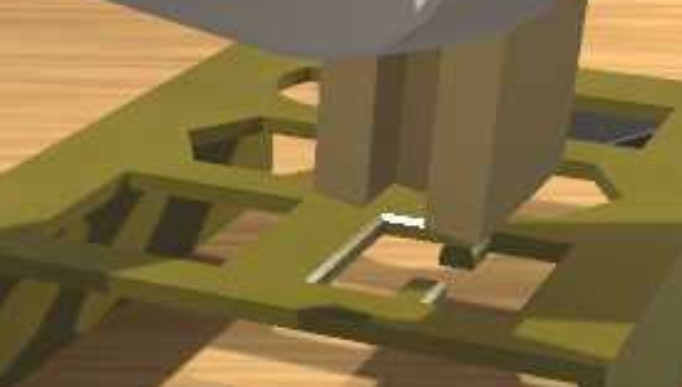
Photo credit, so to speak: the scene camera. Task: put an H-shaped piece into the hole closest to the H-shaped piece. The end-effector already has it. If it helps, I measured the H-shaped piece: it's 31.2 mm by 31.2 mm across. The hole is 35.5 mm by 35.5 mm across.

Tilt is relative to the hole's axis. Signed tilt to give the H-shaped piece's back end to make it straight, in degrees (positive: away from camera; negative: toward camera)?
+11°

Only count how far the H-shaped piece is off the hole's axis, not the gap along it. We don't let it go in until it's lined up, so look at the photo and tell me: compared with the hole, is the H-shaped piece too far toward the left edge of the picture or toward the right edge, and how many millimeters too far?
Toward the left edge, 2 mm

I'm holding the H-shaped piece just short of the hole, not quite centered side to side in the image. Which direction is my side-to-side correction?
Rightward.

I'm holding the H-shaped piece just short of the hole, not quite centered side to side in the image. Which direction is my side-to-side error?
Leftward.

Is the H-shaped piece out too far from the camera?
No

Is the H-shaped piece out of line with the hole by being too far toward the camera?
Yes

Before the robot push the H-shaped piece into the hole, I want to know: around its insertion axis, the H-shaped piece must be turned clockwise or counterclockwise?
Counterclockwise

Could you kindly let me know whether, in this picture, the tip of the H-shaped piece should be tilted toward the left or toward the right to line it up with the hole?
The tip should be tilted toward the right.

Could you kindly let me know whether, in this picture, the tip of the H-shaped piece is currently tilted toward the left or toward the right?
The tip is tilted toward the left.
